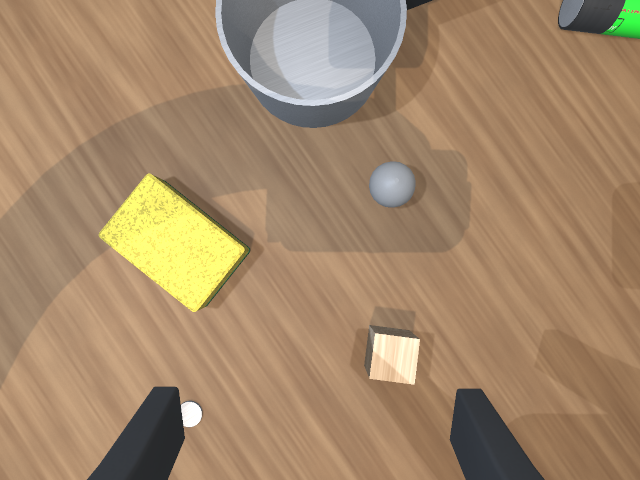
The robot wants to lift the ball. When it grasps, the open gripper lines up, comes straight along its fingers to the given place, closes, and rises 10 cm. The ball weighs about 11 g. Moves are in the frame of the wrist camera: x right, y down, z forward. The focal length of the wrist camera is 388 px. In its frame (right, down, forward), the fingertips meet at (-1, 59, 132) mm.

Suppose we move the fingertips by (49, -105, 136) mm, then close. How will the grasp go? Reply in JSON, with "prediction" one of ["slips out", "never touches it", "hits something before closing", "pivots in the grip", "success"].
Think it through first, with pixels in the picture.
Open fingertips: (323, 172) and (456, 173)
Their height above the table: 23 mm
Way in: clear.
The fingers overlap it by 12 mm from their tips.
Width at the pads: 30 mm
Once gripped, the pads press on it about 10° from head-on.
Weight: about 11 g
Center of mass: (392, 184)
The pads can hold that.
Answer: {"prediction": "success"}
